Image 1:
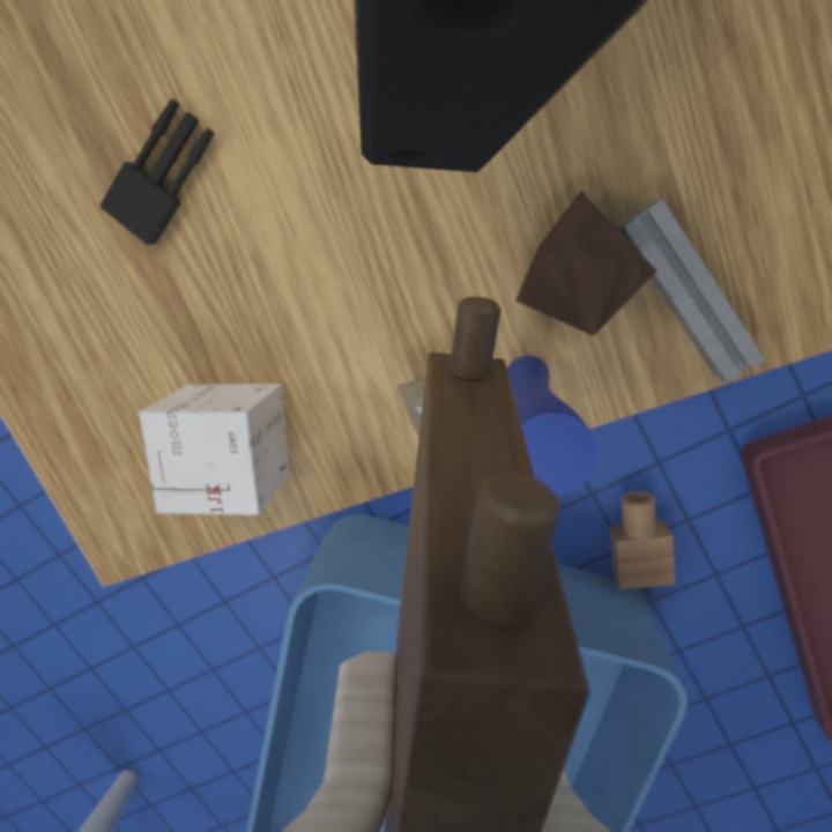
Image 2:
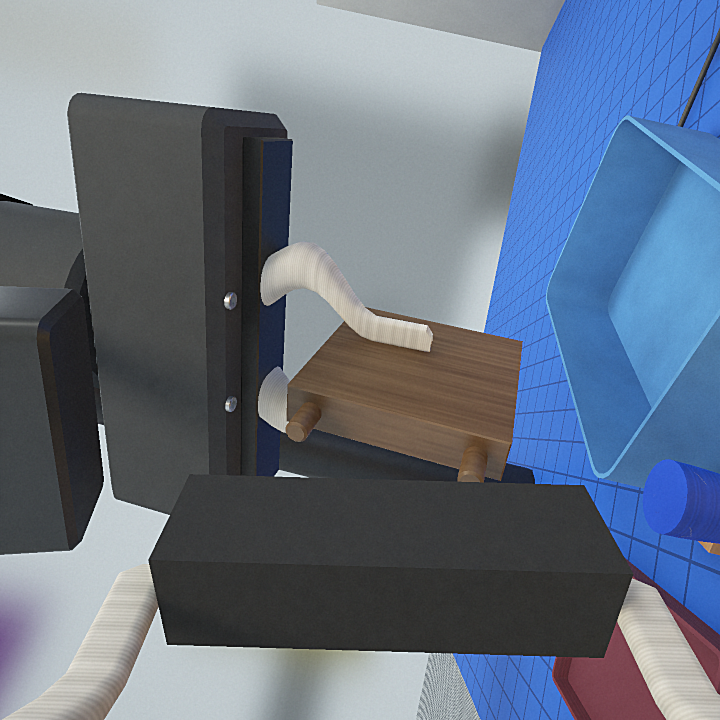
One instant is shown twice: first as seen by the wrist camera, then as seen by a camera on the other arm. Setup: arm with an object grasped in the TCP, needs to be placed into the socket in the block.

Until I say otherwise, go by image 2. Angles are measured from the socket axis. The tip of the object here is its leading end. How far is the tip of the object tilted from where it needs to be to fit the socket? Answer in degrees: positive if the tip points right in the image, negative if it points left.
-17°
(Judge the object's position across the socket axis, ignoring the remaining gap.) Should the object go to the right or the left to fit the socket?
It should go to the right.
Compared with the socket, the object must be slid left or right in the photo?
Right
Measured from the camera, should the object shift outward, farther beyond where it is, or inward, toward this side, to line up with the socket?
Inward
